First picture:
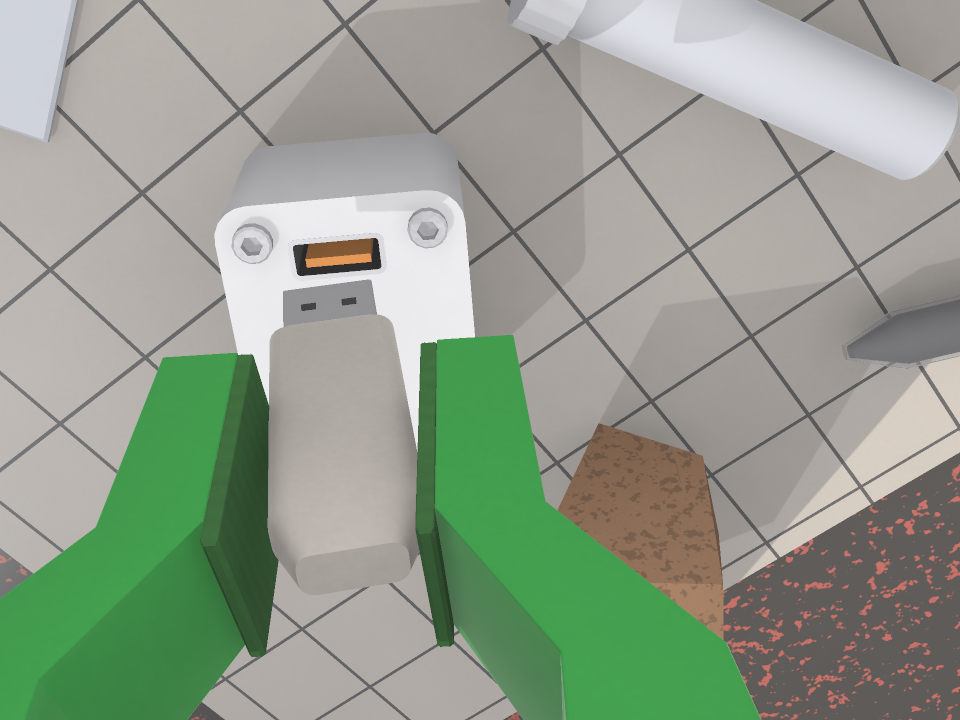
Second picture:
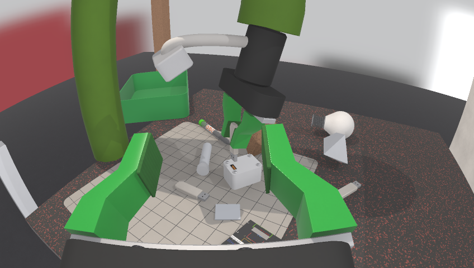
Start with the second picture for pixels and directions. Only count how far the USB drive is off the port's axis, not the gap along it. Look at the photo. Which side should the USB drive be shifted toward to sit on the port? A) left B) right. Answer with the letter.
A

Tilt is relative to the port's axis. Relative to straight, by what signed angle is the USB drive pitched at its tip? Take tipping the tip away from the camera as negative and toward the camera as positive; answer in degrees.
+7°
